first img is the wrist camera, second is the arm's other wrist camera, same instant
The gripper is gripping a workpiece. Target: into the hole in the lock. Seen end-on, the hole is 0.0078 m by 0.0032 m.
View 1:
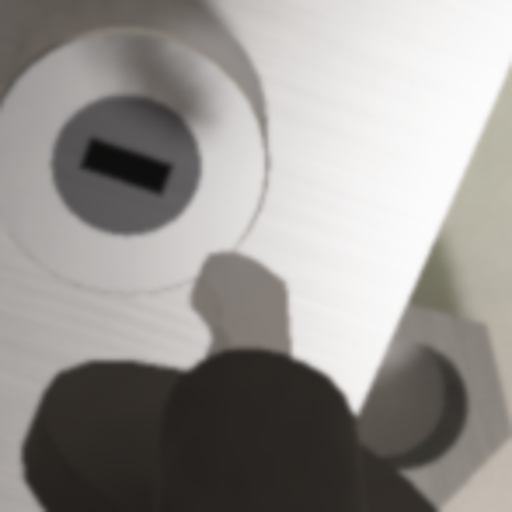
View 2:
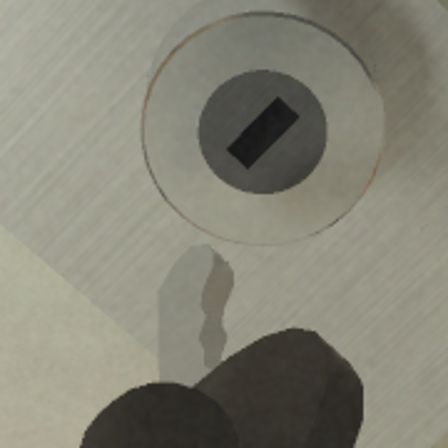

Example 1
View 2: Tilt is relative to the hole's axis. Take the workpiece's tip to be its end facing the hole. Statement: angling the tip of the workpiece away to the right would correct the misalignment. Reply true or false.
true
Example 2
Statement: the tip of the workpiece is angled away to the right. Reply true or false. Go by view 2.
false
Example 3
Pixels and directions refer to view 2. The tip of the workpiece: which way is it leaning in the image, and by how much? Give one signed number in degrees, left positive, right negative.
3°
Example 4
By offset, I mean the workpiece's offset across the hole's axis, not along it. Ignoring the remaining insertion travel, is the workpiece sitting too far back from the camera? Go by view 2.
Yes.
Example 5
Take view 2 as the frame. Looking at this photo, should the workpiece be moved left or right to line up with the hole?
It should be moved right.
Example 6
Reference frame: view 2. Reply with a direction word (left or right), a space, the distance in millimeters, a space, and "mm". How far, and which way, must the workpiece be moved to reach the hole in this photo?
right 6.3 mm
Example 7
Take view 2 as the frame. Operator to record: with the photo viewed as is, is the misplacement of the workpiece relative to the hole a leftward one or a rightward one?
Leftward
